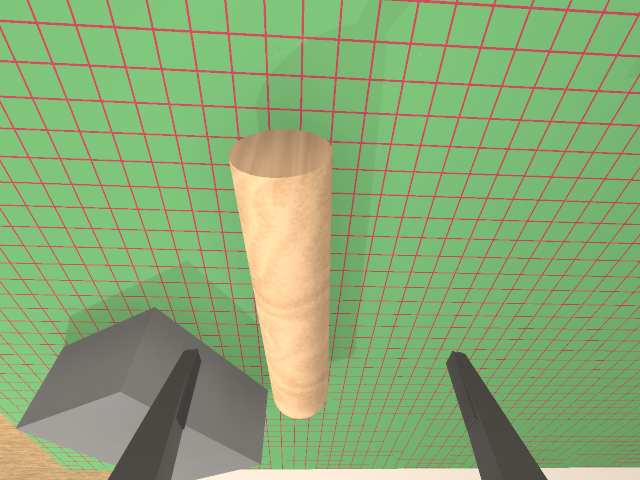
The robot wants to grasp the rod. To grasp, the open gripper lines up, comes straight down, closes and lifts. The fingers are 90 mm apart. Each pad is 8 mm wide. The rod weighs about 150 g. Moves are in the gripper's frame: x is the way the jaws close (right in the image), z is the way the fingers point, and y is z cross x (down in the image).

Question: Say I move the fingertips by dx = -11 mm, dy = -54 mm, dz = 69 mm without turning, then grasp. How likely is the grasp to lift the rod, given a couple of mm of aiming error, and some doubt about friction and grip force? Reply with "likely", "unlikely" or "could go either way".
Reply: unlikely

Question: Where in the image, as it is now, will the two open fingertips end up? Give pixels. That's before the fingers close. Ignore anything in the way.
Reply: [188, 124] and [410, 133]

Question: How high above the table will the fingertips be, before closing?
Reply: 12 mm

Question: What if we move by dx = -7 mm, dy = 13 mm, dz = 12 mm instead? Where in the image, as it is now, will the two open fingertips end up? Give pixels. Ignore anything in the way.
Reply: [194, 346] and [415, 349]

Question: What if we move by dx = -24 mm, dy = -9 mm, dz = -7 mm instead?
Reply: [114, 358] and [391, 361]
